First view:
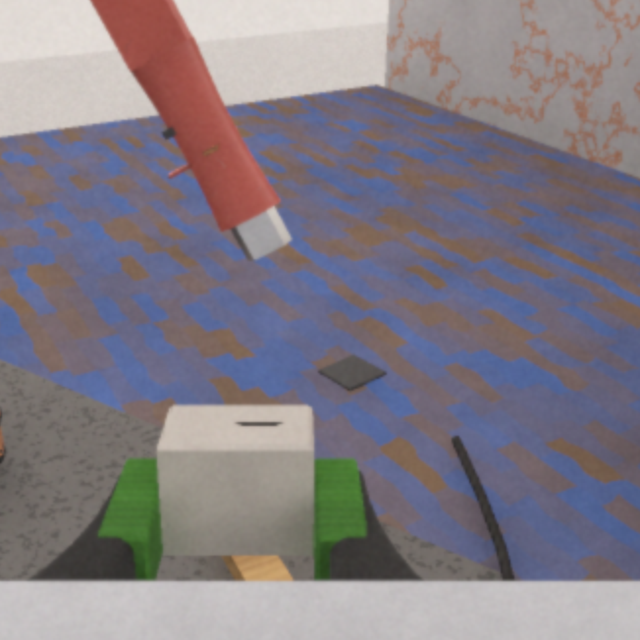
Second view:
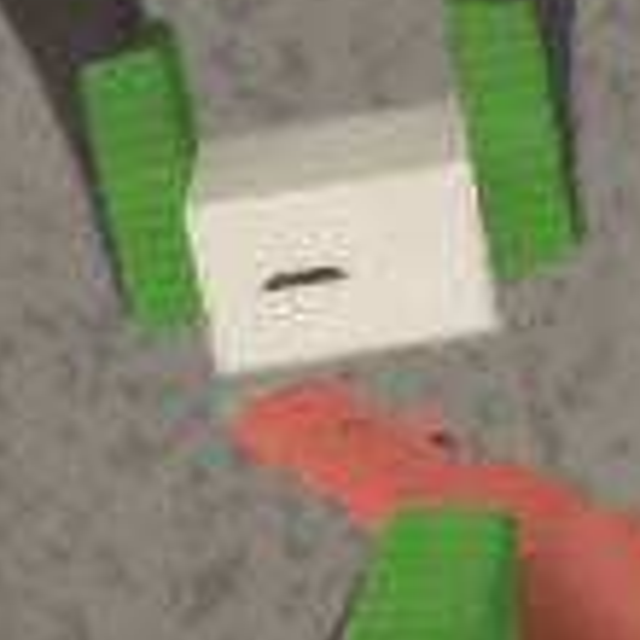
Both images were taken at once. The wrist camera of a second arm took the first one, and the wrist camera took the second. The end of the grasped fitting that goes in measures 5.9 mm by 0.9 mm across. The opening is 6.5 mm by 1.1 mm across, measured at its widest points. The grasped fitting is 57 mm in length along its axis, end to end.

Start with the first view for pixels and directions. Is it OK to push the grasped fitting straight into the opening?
No. Tilt the grasped fitting's tail end 27° right, pivoting on its tip. Shift the grasped fitting 1.6 mm left and 2.0 mm away from the camera. Then push it straight in.
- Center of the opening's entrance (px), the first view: [259, 424]
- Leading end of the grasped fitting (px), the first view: [269, 251]
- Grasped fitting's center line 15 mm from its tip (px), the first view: [206, 136]
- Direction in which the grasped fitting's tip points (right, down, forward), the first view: [0.46, 0.82, 0.35]
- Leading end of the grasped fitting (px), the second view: [256, 390]
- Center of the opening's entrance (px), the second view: [303, 277]
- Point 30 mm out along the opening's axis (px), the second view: [286, 460]
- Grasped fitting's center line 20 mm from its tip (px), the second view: [410, 486]
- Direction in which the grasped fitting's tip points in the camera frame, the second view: [-0.58, -0.20, 0.79]
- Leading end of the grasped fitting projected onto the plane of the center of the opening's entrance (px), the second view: [273, 255]
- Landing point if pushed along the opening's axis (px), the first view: [271, 431]

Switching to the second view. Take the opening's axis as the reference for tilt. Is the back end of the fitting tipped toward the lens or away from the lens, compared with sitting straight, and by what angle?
Toward the lens, 9°

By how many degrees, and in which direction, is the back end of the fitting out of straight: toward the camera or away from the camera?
9°, toward the camera
